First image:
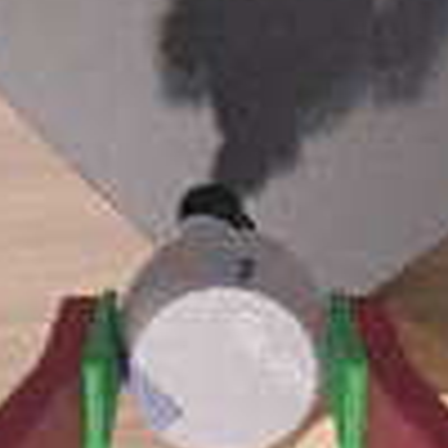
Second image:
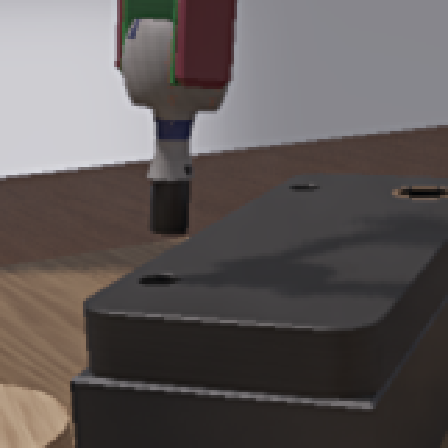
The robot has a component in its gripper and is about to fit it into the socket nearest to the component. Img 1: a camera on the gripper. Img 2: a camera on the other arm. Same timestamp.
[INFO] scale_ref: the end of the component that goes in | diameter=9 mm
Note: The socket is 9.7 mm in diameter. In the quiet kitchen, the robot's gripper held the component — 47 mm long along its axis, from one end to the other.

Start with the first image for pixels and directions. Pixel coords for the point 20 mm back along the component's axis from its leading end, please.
(224, 284)
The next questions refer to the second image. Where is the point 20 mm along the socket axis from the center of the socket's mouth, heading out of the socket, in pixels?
(154, 195)
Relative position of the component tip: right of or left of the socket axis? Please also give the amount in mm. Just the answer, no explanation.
2.7 mm right
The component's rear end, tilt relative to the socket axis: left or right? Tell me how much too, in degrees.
6 degrees right
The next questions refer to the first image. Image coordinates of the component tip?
(224, 234)
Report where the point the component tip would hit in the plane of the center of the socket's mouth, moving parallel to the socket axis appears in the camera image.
(223, 201)
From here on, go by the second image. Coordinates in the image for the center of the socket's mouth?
(159, 279)
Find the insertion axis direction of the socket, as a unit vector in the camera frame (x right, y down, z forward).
[0.01, 0.94, 0.34]
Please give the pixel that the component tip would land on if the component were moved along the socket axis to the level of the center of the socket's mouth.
(171, 280)
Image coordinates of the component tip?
(168, 232)
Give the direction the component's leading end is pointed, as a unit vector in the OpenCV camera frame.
[-0.09, 0.96, 0.27]
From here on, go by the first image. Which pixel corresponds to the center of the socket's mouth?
(210, 214)
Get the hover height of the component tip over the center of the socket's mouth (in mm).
11.5
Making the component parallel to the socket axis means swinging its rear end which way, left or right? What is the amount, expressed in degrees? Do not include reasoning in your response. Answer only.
1 degree right
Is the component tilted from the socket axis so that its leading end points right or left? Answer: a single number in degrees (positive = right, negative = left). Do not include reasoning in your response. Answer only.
1
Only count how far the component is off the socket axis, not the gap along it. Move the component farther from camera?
Yes
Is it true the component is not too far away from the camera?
Yes
